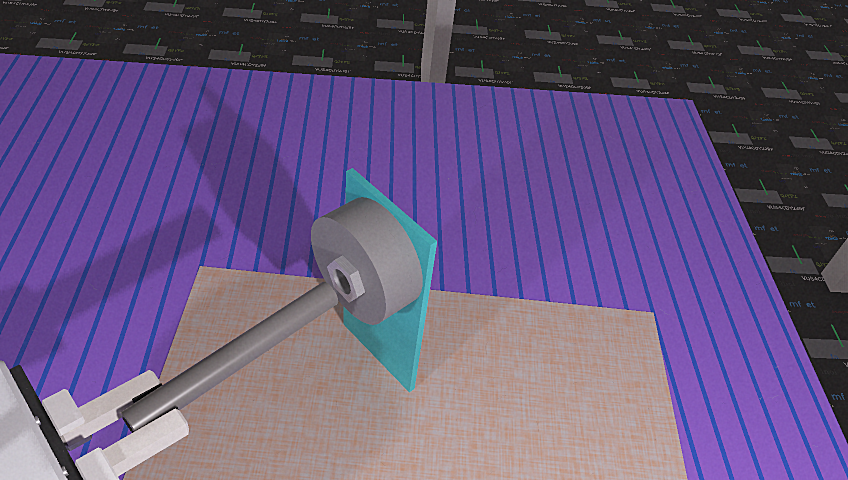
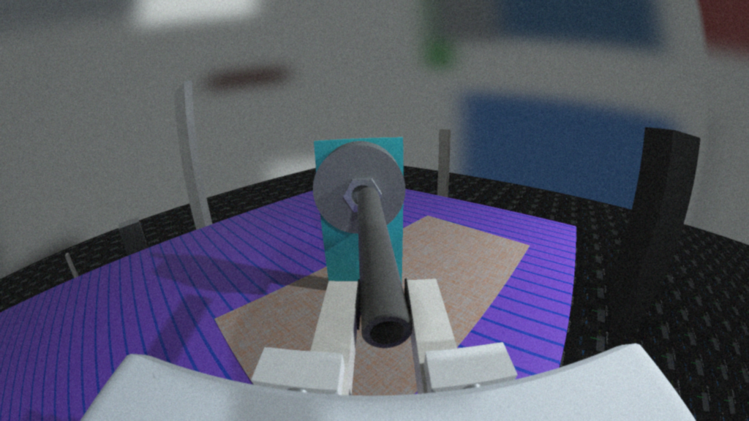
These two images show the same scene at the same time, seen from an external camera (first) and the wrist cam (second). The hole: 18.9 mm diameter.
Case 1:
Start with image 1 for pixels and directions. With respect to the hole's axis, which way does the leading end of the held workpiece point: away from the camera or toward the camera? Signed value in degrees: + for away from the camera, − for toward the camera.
0.8
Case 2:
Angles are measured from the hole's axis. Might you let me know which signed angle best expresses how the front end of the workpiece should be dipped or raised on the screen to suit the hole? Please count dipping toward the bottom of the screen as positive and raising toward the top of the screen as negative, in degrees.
+2.4°
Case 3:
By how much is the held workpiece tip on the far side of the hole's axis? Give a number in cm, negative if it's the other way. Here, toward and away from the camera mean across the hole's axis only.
-0.51
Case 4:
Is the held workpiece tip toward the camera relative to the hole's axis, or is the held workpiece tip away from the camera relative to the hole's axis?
Toward
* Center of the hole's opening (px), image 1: x=341, y=281
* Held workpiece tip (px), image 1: x=329, y=293
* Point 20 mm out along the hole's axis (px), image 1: x=316, y=296
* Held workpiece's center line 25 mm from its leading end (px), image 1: x=298, y=313
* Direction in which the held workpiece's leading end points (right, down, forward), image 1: [0.71, -0.47, 0.52]
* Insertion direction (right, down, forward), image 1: [0.74, -0.44, 0.51]
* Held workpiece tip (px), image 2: x=368, y=197
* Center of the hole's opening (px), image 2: x=362, y=196
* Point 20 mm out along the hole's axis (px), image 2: x=362, y=204
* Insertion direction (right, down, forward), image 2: [-0.02, -0.35, 0.93]
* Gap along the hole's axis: 1.34 cm
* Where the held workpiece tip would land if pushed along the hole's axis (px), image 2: x=368, y=192
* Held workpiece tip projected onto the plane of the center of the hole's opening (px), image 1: x=346, y=283
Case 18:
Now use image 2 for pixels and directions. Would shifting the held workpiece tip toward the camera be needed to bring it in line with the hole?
No
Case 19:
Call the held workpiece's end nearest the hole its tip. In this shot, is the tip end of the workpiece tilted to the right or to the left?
It's tilted to the left.
